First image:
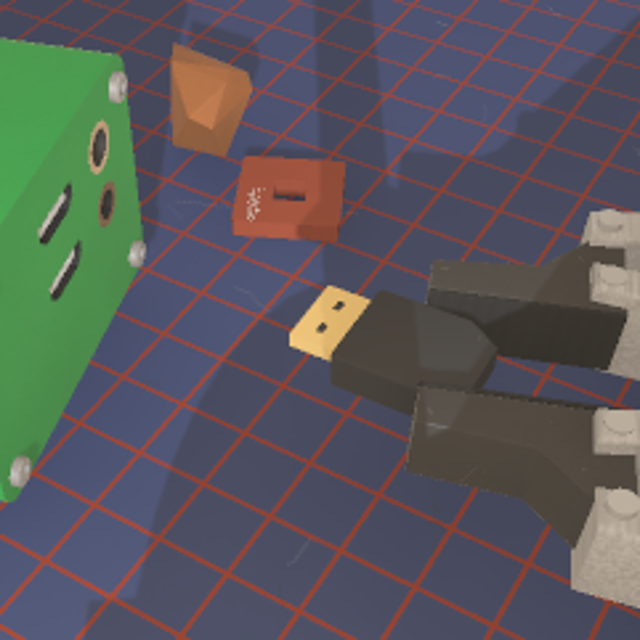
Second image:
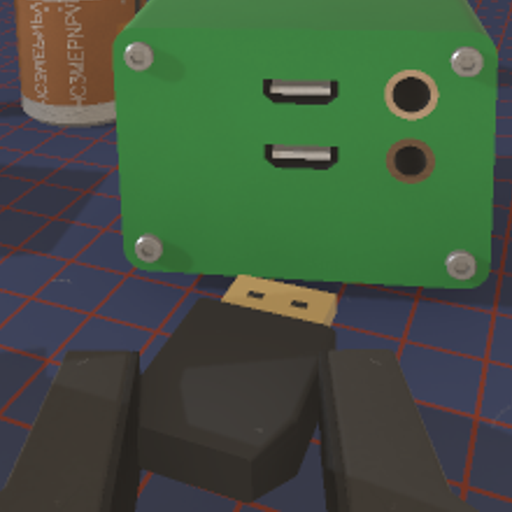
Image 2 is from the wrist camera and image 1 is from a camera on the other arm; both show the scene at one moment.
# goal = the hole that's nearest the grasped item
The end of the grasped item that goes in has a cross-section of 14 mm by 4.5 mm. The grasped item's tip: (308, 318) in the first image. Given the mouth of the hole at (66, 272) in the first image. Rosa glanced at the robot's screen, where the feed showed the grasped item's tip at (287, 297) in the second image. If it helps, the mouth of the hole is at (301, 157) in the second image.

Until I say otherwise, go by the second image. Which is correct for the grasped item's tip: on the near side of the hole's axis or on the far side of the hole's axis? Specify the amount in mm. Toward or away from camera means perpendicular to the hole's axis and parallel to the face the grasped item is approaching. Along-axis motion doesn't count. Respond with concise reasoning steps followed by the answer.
The second image: tip at (287, 297), hole at (301, 157)
The first image: tip at (308, 318), hole at (66, 272)
Let g be the gap along the axis, d the offset away from the second image's camera, and s the offset to the right in the second image
s ≈ -0.1 mm
In the second image it looks 19.1 mm out along the axis: 0.42 g + 0.91 d = 19.1
In the first image it looks 42.0 mm out along the axis: 0.93 g + 0.23 d + 0.28 s = 42.0
Solving: g = 45.2 mm, d = 0.1 mm
=> Far side, 0.1 mm

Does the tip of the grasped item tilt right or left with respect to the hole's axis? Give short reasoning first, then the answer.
Tip at (287, 297)
30 mm back along its center line: (200, 452)
If it were straight, that would be at (270, 471)
The difference has a component of 73.0 px left
At about 9.63 px/mm, that's 73.0 / 9.63 = 7.6 mm
Its tail end leans asin(7.6 / 30) = 15° that way, so its tip points right
=> Right

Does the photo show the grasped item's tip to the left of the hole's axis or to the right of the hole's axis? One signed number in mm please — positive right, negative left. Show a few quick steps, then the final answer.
Tip at (287, 297), hole at (301, 157)
Gap along the axis ≈ 45.2 mm
Pushed straight in, it lands at (300, 157)
Its miss has a component of 0.4 px left
Scale that way ≈ 5.24 px/mm
Offset = 0.4 / 5.24 = 0.1 mm
=> -0.1

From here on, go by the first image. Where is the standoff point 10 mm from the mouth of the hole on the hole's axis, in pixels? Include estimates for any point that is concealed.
(118, 282)

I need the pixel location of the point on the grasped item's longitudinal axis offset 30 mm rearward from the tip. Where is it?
(470, 378)

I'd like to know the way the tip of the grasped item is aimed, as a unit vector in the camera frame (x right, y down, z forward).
[-0.85, -0.36, 0.39]

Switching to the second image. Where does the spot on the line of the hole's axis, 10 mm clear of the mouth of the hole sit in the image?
(299, 181)

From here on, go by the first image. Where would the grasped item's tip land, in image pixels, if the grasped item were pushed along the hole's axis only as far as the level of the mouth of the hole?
(66, 273)

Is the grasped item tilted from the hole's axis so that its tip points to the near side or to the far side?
Far side

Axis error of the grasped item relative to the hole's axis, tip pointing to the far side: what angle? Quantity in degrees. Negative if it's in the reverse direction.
11
